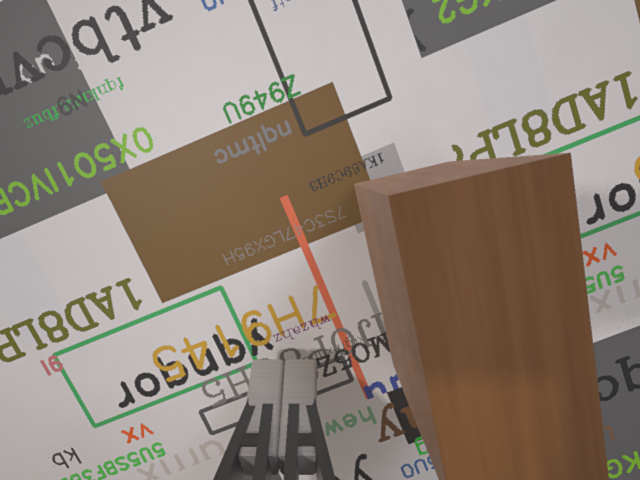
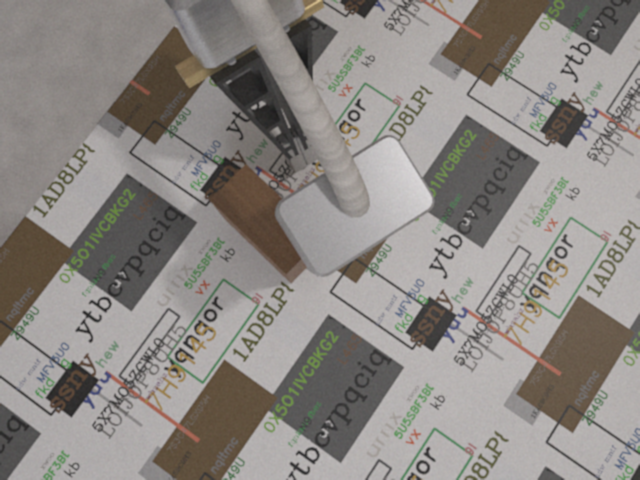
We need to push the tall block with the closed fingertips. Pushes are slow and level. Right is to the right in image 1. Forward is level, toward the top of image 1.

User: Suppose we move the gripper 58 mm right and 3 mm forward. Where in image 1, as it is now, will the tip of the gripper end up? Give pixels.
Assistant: [465, 361]

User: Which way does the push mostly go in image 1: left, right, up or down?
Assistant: right

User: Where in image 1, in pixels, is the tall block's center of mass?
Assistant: [450, 296]

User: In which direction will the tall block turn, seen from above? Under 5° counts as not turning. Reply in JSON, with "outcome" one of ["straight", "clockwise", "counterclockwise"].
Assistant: {"outcome": "counterclockwise"}

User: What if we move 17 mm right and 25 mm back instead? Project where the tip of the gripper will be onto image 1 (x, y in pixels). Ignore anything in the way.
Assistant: [336, 439]
